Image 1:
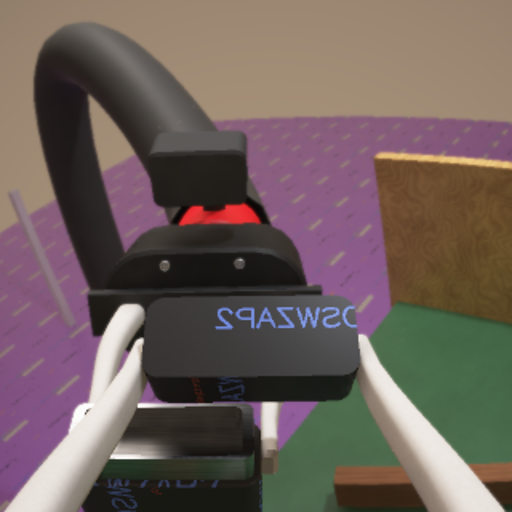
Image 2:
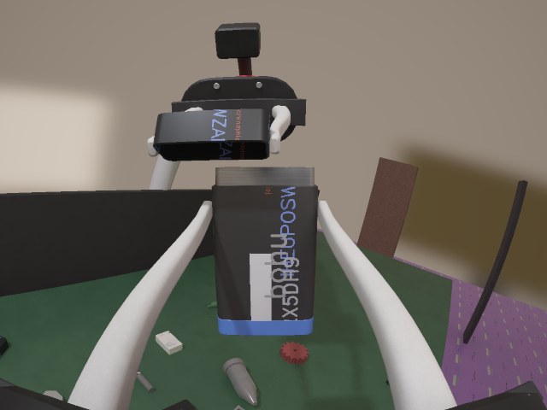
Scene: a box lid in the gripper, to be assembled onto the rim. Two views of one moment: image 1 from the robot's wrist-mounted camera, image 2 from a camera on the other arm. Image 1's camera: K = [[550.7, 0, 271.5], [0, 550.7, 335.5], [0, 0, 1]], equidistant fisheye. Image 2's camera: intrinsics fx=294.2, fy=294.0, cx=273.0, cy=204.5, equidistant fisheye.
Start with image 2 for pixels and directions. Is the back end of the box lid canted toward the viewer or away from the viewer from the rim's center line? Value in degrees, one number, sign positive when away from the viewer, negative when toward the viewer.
20
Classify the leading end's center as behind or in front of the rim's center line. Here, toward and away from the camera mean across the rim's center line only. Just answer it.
In front
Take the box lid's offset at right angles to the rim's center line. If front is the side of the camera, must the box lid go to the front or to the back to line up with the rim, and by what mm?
To the back, 13.7 mm.
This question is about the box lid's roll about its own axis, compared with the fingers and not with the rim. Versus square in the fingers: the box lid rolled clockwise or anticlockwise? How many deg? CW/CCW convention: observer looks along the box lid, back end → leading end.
0°
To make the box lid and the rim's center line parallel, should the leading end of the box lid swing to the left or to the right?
Right
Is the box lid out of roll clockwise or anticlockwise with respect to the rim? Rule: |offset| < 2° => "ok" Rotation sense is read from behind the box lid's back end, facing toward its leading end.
ok
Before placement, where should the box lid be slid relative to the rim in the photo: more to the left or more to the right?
It should be slid more to the right.
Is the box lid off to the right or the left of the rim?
It's off to the left.
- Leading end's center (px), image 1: (251, 364)
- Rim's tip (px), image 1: (159, 430)
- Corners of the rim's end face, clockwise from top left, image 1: (77, 403), (253, 402), (254, 458), (61, 457)
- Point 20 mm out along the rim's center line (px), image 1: (146, 371)
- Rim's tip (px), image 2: (264, 167)
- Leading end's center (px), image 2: (211, 151)
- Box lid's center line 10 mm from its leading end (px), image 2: (213, 131)
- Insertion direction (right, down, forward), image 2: [0.00, 0.99, 0.14]
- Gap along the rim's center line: 7.0 mm
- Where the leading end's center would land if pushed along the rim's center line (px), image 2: (211, 167)
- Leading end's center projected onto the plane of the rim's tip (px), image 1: (252, 383)
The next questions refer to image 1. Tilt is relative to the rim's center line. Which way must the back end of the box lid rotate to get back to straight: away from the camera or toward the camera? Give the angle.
Away from the camera, 20°
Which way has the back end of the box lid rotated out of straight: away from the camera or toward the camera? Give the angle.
Toward the camera, 20°
